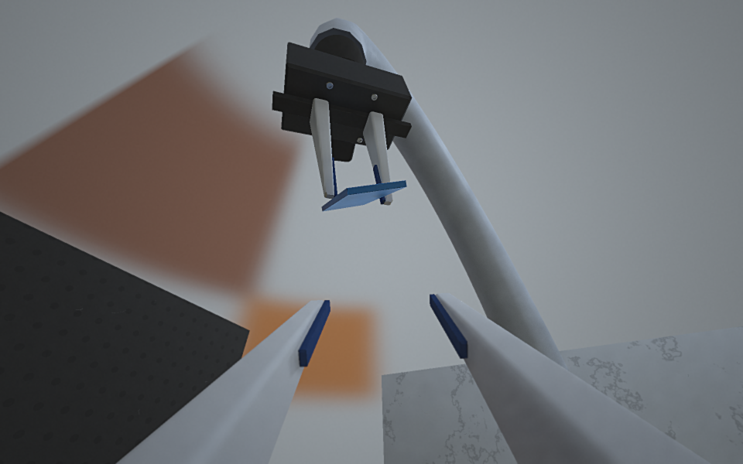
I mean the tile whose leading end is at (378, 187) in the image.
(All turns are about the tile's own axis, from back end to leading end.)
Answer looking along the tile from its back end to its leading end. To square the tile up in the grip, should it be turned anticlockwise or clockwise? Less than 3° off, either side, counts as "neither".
Anticlockwise
